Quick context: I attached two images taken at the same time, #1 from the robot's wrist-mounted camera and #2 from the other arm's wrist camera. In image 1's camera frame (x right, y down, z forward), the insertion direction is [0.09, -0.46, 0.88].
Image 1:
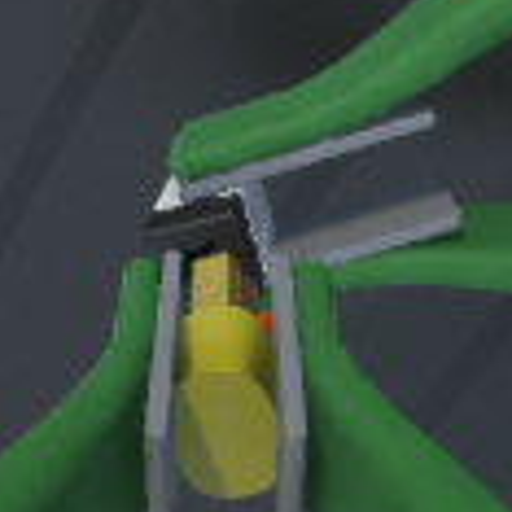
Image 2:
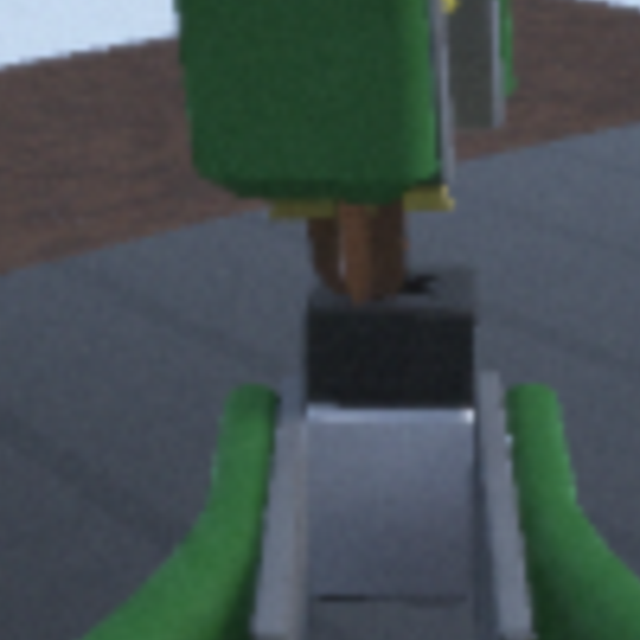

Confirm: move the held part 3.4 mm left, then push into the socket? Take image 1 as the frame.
Not yet. Tilt the held part's tail end 7° left, pivoting on its tip. Then make that move, and push it straight in.
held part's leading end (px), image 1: (226, 276)
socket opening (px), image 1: (201, 267)
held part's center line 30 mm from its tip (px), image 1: (225, 415)
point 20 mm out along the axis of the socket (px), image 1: (174, 344)
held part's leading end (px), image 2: (367, 290)
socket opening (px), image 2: (393, 285)
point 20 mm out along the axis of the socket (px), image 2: (394, 18)
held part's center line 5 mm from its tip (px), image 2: (361, 225)
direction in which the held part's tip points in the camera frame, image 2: [0.07, 0.87, 0.50]
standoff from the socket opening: 0.5 mm
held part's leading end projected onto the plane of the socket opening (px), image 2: (367, 296)
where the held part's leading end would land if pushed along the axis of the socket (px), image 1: (227, 275)
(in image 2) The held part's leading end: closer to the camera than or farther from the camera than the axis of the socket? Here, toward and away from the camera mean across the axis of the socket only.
closer
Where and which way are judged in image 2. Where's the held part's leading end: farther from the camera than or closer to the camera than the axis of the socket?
closer
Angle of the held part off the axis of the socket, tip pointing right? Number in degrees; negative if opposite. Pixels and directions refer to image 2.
+5
